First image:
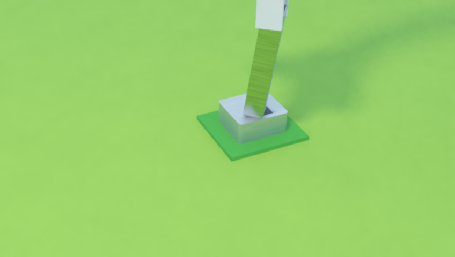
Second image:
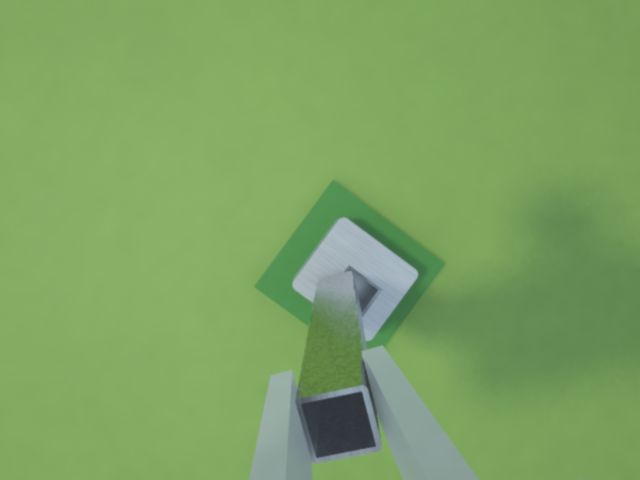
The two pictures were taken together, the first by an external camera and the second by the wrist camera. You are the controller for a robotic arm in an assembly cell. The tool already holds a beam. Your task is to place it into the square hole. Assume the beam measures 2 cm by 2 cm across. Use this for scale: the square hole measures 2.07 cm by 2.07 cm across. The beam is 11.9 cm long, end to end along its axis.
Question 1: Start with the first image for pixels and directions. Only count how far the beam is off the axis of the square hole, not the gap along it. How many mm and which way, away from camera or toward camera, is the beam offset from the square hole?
7.1 mm toward the camera.
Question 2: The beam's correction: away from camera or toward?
Away from the camera.
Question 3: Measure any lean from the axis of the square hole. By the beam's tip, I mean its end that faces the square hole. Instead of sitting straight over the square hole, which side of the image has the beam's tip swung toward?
Left
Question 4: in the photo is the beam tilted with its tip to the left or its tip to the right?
left
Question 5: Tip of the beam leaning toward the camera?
No
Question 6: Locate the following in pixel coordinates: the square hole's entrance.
(259, 109)
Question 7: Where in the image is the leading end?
(254, 110)
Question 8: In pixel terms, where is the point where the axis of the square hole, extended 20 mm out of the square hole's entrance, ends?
(260, 92)
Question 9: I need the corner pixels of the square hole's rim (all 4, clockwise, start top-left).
(245, 106), (263, 102), (273, 111), (255, 116)
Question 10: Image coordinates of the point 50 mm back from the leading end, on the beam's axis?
(262, 70)
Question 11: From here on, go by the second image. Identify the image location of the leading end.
(338, 291)
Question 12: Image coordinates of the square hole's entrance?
(353, 294)
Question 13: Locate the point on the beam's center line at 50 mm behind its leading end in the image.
(338, 326)
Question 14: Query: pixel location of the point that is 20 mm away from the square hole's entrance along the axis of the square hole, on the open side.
(358, 300)
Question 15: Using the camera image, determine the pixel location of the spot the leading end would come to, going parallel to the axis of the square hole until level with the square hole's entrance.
(338, 290)
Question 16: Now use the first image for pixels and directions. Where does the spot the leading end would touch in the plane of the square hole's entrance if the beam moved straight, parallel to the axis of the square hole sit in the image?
(254, 112)
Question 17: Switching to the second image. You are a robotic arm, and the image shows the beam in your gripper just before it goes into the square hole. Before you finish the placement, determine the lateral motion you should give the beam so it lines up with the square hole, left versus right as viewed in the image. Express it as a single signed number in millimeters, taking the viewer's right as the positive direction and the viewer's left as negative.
+8.6 mm
